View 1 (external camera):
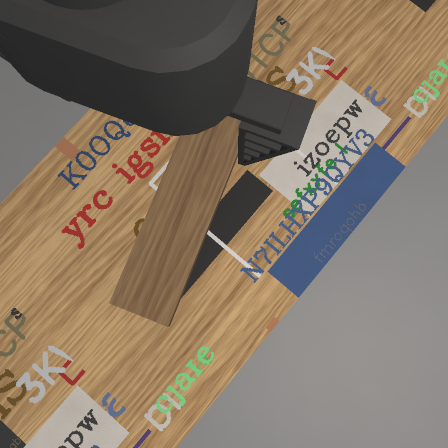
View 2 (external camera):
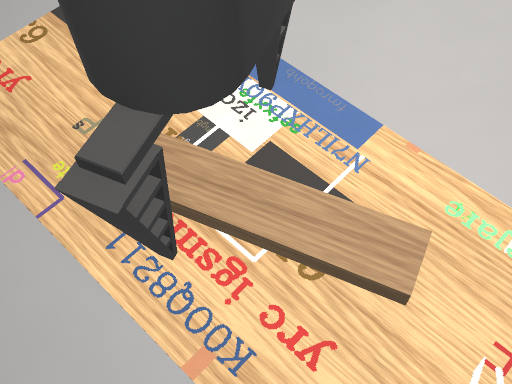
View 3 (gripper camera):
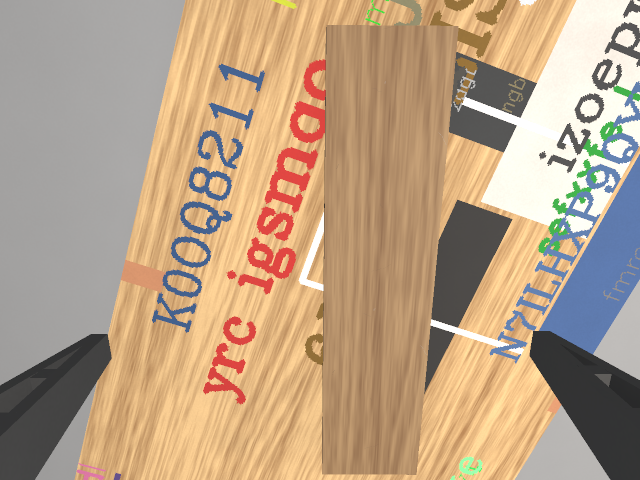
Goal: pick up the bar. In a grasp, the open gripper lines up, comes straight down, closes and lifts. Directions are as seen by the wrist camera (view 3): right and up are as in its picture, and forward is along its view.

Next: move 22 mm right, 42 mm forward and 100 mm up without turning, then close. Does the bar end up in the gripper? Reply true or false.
false

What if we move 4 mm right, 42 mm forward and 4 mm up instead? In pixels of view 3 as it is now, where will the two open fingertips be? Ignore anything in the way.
[179, 306] and [483, 304]

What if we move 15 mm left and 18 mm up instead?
[48, 269] and [469, 267]
